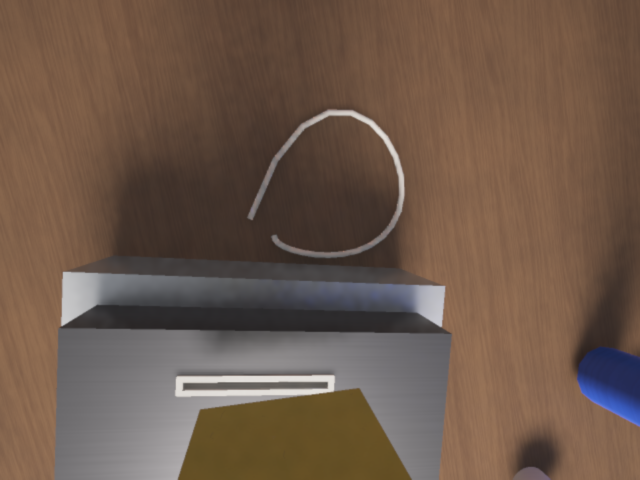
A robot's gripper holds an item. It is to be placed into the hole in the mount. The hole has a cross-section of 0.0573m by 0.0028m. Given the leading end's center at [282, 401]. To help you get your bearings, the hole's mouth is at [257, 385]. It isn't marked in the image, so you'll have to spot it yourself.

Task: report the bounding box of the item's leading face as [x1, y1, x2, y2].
[200, 387, 359, 415]
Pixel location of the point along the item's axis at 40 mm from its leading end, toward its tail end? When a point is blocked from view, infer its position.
[290, 473]
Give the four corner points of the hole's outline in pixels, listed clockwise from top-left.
[182, 382], [328, 381], [327, 388], [182, 389]
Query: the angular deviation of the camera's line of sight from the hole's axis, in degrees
24.5°
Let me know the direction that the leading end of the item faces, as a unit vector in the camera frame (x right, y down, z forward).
[-0.15, -0.06, 0.99]
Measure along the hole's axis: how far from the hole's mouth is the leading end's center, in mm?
17 mm
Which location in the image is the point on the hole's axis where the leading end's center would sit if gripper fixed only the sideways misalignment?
[258, 407]
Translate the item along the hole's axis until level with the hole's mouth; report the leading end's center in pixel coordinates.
[278, 380]
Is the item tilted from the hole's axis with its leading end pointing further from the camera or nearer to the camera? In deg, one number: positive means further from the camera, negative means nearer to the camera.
1.0
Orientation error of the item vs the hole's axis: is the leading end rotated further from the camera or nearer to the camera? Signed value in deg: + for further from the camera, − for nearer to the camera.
1.0
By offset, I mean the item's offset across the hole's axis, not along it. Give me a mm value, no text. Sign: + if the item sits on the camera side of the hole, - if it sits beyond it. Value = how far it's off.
1
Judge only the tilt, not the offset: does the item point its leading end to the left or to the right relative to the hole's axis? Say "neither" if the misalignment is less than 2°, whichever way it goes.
neither
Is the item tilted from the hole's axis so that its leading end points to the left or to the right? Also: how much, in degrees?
right, 1.3°
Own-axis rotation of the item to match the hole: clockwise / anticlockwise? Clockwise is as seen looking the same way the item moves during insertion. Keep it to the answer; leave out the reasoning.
clockwise
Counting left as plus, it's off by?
-9 mm
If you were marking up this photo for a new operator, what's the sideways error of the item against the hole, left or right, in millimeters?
Right, 9 mm
